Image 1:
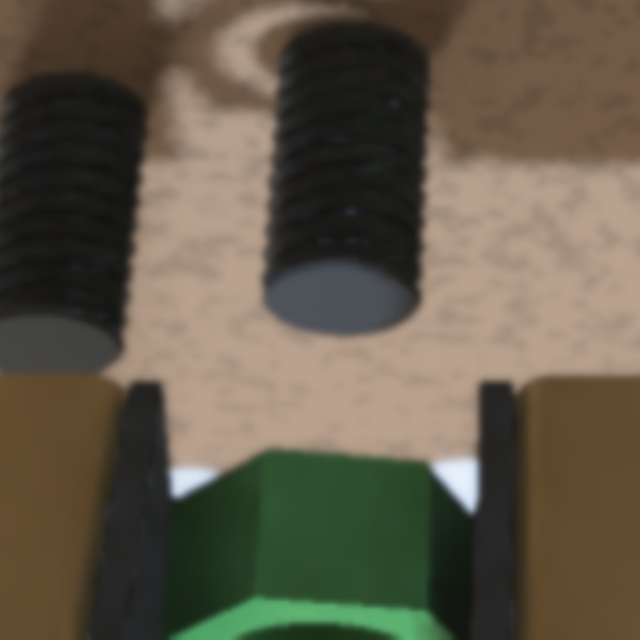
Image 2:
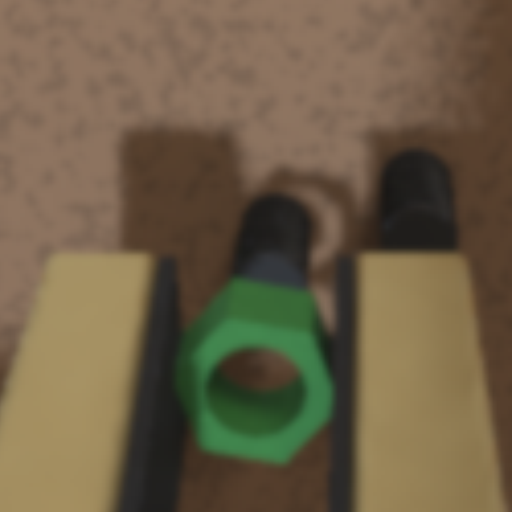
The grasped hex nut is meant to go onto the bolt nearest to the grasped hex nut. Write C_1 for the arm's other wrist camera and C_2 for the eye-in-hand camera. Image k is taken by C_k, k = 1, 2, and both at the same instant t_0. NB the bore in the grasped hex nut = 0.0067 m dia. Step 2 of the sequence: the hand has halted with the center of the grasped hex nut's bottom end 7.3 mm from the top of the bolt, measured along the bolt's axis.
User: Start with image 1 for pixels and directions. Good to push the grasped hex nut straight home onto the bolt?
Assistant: Yes. It's lined up and straight, so push it straight on.
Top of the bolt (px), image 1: x=341, y=303
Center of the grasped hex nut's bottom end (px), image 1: x=328, y=507
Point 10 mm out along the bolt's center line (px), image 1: x=325, y=585
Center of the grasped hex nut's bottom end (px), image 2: x=261, y=346
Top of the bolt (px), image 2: x=268, y=291
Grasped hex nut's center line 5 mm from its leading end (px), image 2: x=255, y=390
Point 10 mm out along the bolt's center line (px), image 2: x=258, y=372
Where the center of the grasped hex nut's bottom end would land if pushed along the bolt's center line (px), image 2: x=268, y=289
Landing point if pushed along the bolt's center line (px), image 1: x=340, y=306
